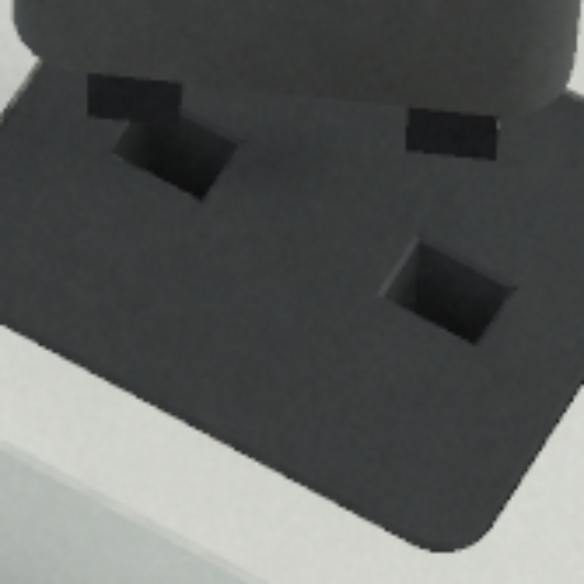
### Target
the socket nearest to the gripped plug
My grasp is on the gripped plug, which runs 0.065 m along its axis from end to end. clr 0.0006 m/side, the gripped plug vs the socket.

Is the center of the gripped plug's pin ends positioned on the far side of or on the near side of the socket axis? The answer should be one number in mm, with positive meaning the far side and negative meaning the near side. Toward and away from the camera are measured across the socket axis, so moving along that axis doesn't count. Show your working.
Tip at [294, 116], socket at [310, 218]
Gap along the axis ≈ 7.3 mm
Pushed straight in, it lands at [292, 167]
Its miss has a component of 50.2 px to the far side
Scale that way ≈ 12.7 px/mm
Offset = 50.2 / 12.7 = 4.0 mm
Final answer: 4.0
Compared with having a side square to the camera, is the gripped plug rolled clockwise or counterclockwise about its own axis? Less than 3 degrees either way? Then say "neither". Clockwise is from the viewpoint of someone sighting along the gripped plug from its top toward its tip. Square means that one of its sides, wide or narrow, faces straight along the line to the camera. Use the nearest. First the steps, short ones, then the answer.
Across its tip, its midline runs from [90, 95] to [498, 138]
Square to the camera, that would run from [89, 108] to [499, 125]
So it's rolled about 4° clockwise
Final answer: clockwise
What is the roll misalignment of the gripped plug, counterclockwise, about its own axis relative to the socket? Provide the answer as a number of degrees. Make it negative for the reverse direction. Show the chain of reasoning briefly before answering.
Across its tip, its midline runs from [90, 95] to [498, 138]
Matched to the socket, that would run from [118, 23] to [472, 210]
So it's rolled about 24° counterclockwise
Final answer: 24
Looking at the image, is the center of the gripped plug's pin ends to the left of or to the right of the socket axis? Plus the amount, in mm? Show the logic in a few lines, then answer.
Tip at [294, 116], socket at [310, 218]
Gap along the axis ≈ 7.3 mm
Pushed straight in, it lands at [292, 167]
Its miss has a component of 19.9 px left
Scale that way ≈ 14.33 px/mm
Offset = 19.9 / 14.33 = 1.4 mm
Final answer: 1.4 mm left
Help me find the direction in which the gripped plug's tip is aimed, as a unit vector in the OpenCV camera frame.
[-0.05, 0.38, 0.92]
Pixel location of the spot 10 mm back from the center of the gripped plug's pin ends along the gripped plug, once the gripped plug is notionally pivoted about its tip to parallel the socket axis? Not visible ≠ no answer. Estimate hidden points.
[297, 46]
